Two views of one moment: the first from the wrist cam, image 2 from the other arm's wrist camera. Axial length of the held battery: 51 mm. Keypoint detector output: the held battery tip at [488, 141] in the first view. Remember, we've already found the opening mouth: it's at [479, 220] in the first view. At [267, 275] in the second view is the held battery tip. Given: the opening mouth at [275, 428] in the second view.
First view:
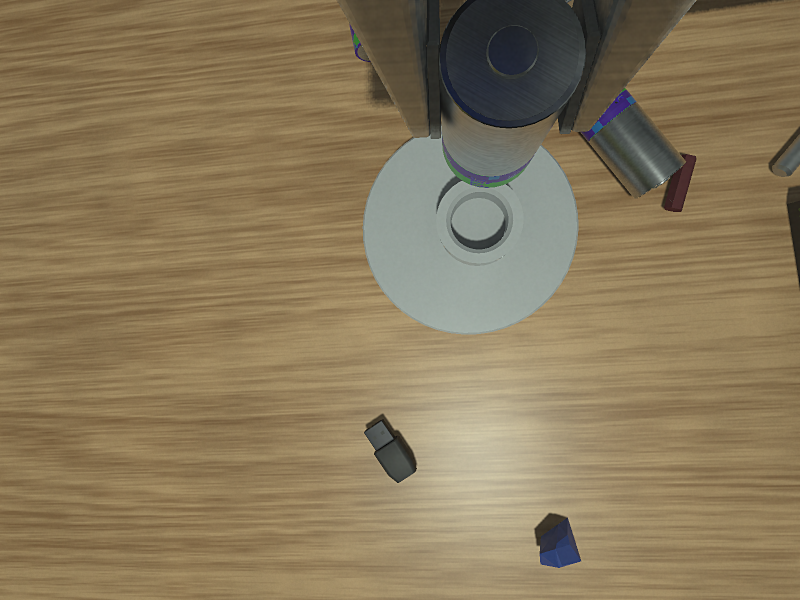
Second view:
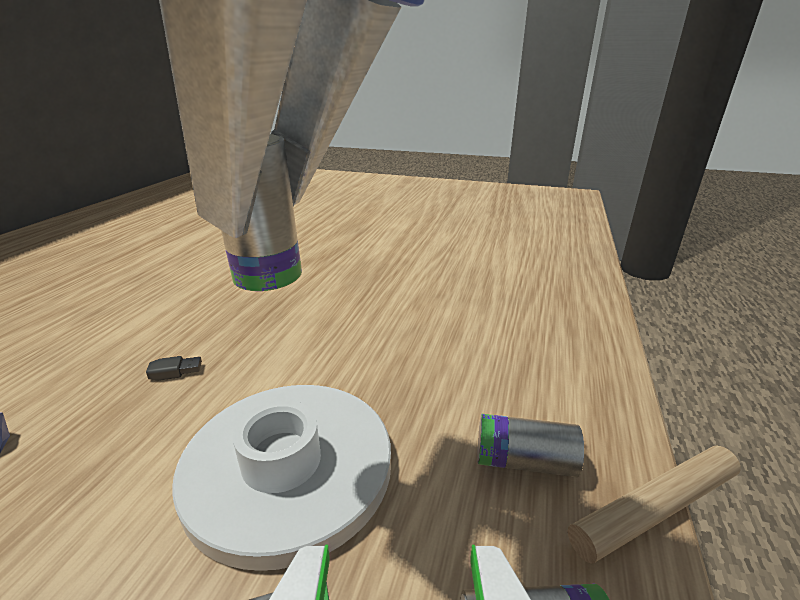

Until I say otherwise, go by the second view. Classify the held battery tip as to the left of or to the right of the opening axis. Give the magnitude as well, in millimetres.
right, 7.7 mm

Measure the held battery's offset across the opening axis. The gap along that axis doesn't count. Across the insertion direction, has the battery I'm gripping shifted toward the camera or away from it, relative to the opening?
It has shifted toward the camera.

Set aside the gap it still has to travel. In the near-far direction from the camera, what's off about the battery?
It's too near the camera.

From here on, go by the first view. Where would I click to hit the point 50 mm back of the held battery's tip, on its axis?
[511, 54]

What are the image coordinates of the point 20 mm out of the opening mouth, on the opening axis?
[481, 212]

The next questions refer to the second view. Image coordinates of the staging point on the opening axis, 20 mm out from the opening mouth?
[269, 396]

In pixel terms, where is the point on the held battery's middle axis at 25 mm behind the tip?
[256, 213]

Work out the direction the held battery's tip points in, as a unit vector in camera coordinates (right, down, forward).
[0.01, 0.86, 0.51]

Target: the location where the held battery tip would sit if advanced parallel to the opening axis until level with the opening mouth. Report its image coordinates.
[293, 432]

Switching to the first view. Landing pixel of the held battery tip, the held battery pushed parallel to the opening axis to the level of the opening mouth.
[478, 198]

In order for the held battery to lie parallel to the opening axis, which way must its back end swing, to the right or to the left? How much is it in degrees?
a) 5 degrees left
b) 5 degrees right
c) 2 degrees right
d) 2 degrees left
d
